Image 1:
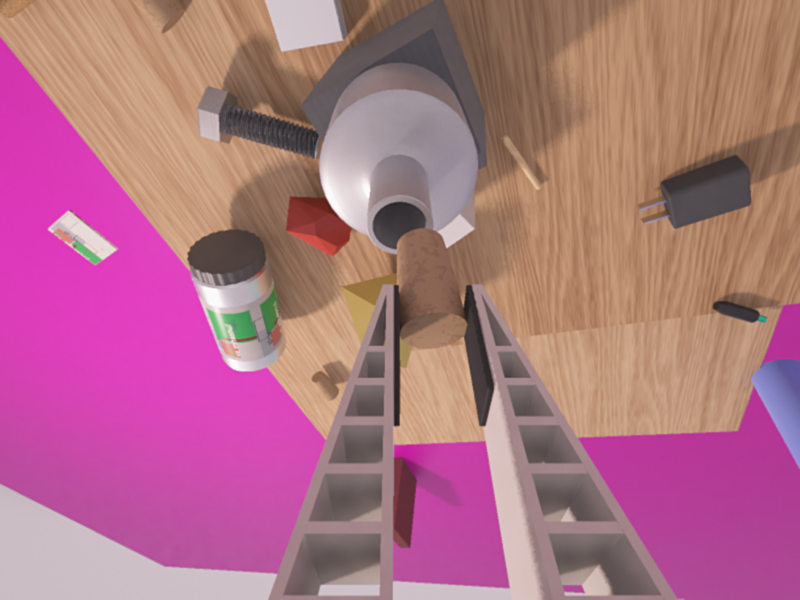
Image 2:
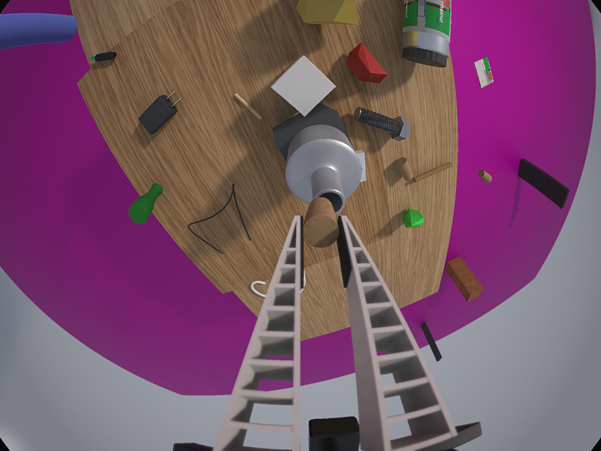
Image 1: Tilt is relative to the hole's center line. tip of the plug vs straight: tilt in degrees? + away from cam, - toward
-14°
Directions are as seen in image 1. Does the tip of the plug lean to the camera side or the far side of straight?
It leans to the camera side, by 14°.
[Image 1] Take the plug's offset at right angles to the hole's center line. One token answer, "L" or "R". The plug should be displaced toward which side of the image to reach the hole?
L
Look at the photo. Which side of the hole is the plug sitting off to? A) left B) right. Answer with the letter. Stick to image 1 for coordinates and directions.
B
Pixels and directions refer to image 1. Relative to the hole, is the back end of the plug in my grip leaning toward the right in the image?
Yes
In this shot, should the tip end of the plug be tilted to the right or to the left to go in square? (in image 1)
It should be tilted to the right.
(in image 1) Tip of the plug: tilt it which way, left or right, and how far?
4° to the right
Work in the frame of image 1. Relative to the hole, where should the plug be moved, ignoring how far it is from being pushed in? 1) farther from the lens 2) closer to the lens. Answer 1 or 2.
2
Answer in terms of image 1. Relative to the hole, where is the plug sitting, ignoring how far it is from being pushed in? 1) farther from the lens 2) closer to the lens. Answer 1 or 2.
1
